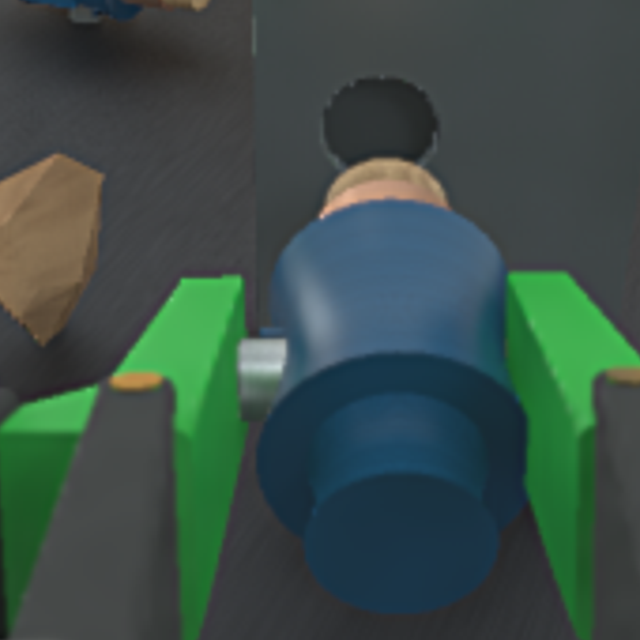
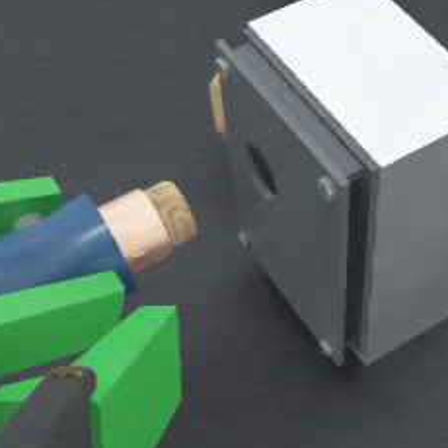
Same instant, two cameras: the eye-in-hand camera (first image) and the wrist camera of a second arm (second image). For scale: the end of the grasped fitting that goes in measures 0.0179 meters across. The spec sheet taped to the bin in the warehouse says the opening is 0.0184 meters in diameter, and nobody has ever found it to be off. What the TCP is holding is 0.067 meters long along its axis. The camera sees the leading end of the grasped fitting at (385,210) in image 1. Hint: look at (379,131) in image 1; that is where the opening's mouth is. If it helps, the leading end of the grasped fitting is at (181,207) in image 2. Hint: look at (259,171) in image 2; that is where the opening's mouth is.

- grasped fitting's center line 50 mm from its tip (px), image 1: (396,439)
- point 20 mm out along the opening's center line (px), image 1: (382,194)
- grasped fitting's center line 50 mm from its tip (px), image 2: (16,288)
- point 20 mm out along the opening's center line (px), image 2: (200,200)
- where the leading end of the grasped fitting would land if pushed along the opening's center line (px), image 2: (259,169)
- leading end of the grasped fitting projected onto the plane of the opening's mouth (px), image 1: (382,125)
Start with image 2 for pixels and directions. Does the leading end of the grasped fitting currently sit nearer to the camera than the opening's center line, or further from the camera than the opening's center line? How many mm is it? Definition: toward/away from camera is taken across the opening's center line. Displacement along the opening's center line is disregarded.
nearer, 1.1 mm
